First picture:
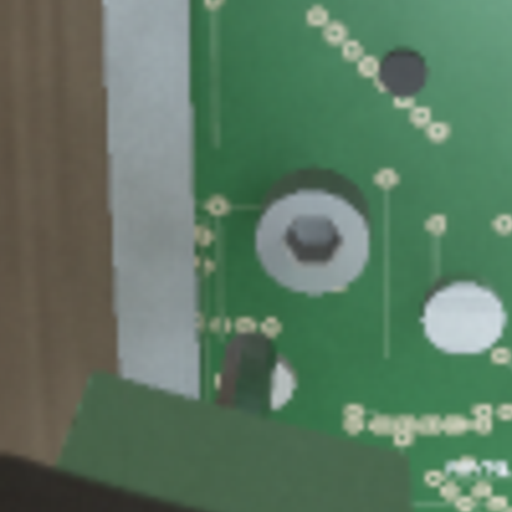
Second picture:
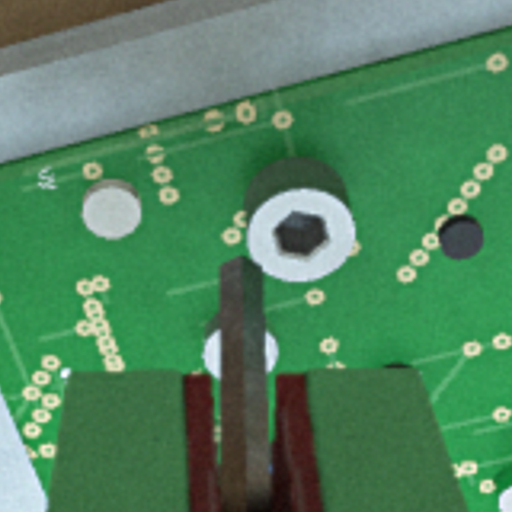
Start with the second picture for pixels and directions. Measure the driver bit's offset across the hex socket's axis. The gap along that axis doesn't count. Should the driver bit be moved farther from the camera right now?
Yes
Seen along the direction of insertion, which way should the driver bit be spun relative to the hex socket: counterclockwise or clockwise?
It should be spun counterclockwise.
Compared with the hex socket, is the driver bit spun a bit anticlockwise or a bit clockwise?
clockwise
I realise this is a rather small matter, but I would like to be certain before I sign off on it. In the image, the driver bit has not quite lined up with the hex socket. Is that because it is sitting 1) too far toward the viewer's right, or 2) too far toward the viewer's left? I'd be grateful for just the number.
2
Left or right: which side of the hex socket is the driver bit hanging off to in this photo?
left
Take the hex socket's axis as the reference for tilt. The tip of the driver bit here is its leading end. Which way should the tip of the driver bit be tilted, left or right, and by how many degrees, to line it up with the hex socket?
Left, 3 degrees
